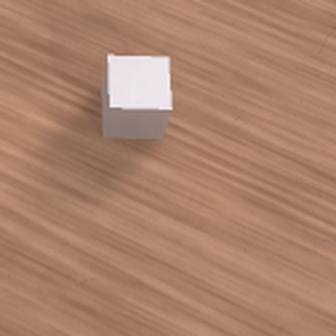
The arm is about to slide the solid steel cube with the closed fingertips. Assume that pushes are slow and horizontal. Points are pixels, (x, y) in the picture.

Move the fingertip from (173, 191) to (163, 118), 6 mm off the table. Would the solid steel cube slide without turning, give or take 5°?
No.
